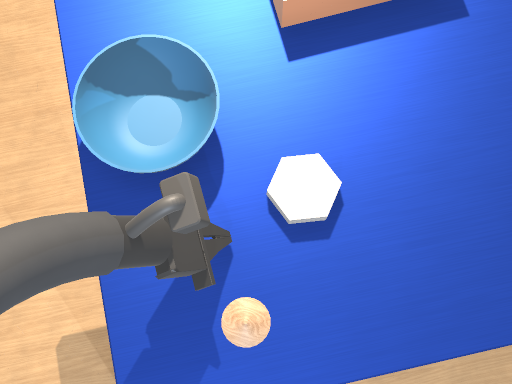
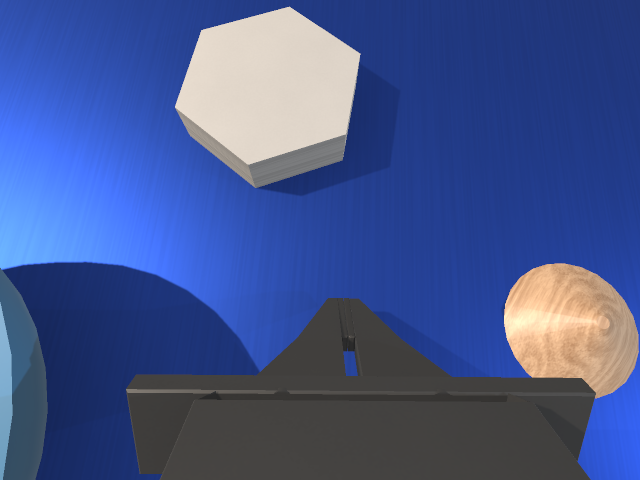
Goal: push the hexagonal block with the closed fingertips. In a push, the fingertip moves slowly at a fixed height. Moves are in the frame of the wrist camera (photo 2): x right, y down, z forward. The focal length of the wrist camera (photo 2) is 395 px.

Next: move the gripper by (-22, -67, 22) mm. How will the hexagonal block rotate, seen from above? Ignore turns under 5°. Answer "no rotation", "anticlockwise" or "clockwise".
no rotation
